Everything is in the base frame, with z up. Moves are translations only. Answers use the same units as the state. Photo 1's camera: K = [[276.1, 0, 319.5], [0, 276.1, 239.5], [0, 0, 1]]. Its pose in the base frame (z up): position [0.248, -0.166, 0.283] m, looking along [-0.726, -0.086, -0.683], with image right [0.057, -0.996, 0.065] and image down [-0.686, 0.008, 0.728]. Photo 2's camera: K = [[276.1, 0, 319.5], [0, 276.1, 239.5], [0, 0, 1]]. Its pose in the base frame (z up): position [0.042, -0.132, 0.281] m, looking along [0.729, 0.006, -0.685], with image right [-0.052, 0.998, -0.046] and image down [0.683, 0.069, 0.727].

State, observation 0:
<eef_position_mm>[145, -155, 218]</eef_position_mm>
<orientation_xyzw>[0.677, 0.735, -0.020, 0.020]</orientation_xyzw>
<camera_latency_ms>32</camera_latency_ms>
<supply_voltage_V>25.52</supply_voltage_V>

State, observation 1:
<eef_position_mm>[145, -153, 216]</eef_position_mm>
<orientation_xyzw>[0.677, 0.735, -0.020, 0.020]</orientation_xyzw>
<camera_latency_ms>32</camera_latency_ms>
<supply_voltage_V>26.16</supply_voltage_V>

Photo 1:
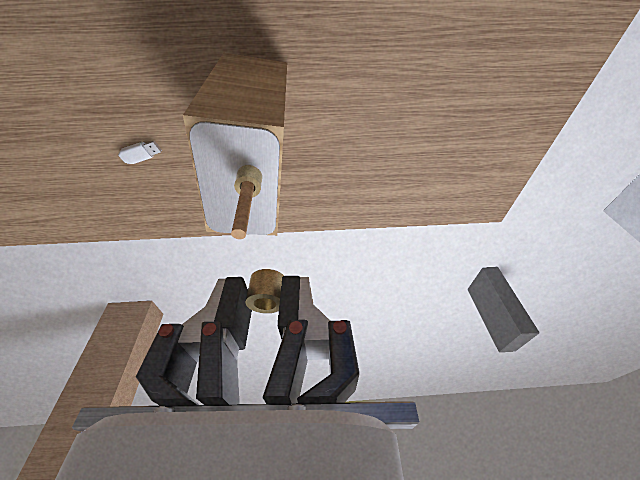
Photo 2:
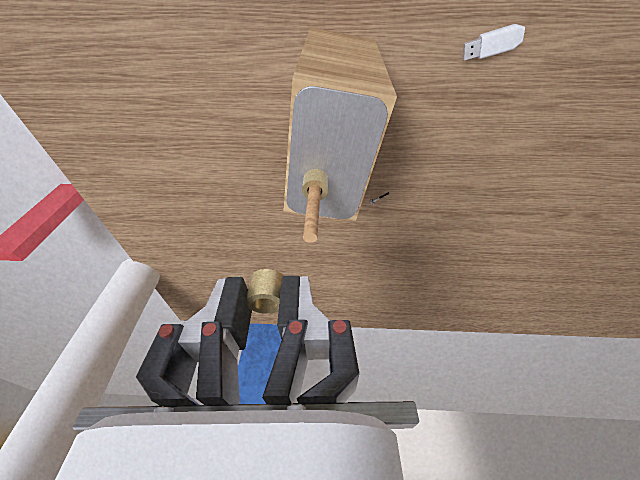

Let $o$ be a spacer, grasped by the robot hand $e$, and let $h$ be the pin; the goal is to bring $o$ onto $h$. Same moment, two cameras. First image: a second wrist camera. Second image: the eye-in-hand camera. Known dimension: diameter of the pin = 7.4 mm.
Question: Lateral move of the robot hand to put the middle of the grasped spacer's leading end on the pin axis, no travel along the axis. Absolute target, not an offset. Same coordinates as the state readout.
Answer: [145, -136, 216]
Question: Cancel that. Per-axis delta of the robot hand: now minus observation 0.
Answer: [0, 2, -2]
